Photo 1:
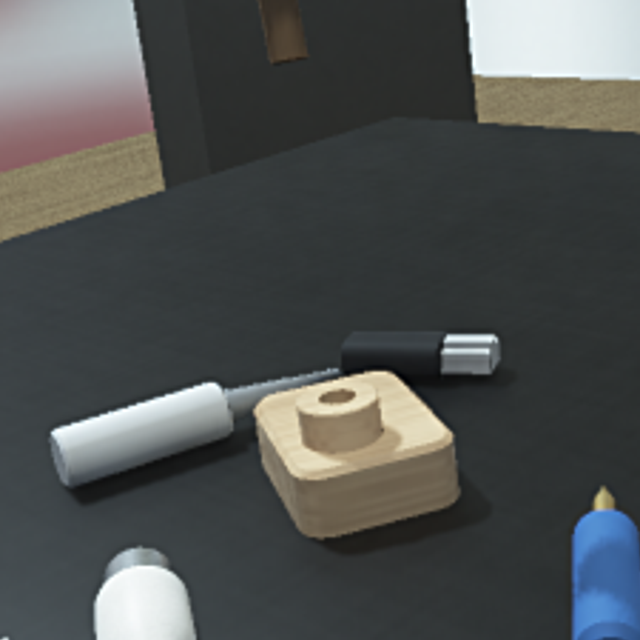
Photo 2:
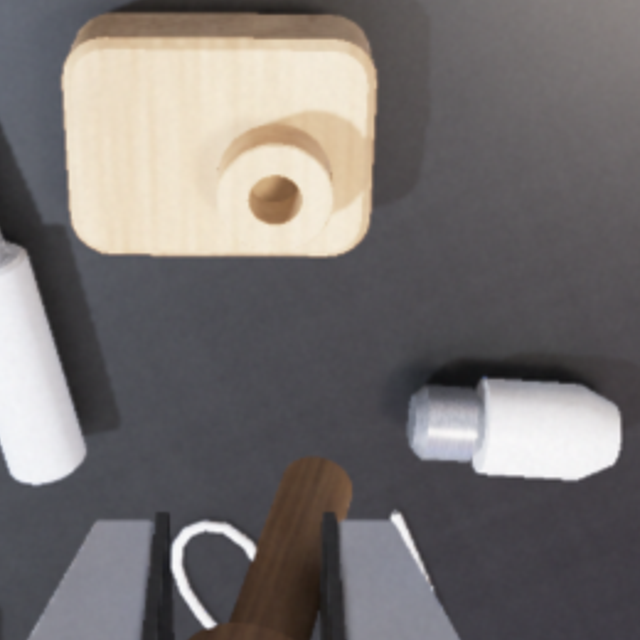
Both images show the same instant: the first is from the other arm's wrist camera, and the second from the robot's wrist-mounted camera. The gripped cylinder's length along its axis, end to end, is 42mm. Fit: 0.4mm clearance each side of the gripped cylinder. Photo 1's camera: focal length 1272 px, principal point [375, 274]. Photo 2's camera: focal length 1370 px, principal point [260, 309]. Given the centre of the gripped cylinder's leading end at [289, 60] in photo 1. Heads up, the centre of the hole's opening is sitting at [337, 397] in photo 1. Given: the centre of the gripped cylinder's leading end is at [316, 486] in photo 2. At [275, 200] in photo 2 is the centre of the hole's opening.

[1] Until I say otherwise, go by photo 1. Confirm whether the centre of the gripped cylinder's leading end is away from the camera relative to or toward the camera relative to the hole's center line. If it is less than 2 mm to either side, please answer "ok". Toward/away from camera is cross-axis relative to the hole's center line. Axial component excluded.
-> toward
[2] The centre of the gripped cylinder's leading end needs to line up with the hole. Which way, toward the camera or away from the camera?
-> away
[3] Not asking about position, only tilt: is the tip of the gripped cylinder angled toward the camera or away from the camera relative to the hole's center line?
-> toward
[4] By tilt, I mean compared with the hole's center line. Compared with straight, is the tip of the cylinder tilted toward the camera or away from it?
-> The tip is tilted 12° toward the camera.
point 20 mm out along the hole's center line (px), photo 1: [326, 319]
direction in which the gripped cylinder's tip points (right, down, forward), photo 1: [0.18, 0.98, 0.09]
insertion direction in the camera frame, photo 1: [0.12, 0.95, 0.30]
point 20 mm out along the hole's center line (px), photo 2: [276, 250]
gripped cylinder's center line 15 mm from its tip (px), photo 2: [291, 564]
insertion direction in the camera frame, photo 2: [0.00, -0.47, 0.88]
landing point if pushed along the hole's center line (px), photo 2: [299, 208]
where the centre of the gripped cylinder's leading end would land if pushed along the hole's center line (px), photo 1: [336, 404]
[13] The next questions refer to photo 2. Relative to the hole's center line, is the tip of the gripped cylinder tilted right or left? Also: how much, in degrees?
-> 13 degrees right
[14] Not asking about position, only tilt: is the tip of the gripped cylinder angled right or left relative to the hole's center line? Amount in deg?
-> 13 degrees right
